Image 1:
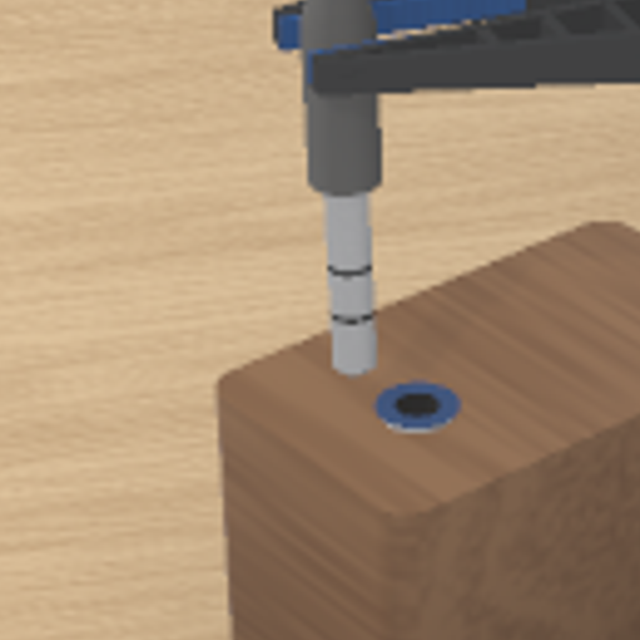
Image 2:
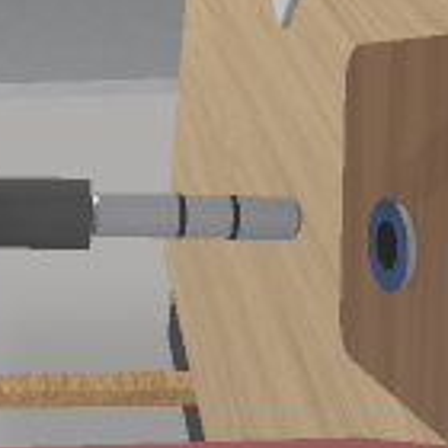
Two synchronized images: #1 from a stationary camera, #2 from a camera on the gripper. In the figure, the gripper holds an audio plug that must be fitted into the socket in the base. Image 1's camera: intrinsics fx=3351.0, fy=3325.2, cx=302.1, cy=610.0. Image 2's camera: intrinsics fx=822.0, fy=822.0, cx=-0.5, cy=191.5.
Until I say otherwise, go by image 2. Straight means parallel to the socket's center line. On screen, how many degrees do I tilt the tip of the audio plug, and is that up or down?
3°, up

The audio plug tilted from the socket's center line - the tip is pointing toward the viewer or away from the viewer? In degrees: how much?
1 deg away

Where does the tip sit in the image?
(296, 218)

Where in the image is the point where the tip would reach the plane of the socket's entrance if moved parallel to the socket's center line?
(359, 217)

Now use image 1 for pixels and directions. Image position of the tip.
(355, 368)

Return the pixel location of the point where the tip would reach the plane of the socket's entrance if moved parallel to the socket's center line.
(357, 420)

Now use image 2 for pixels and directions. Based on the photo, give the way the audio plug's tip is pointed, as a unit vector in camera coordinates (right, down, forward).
[1.00, 0.02, -0.02]

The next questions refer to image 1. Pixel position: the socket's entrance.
(417, 405)

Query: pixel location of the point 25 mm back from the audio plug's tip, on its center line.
(347, 212)

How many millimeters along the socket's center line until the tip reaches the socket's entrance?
8.9 mm

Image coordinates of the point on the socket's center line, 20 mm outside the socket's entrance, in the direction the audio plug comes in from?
(415, 287)

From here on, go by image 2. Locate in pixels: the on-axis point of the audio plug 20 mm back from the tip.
(157, 215)

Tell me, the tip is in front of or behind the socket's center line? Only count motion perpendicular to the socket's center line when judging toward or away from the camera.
Behind

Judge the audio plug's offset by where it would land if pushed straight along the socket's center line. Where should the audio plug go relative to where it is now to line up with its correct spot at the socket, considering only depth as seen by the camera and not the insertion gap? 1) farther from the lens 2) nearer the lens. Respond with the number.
2

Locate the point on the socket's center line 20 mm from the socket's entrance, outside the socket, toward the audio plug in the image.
(235, 248)

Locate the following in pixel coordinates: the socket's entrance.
(386, 245)
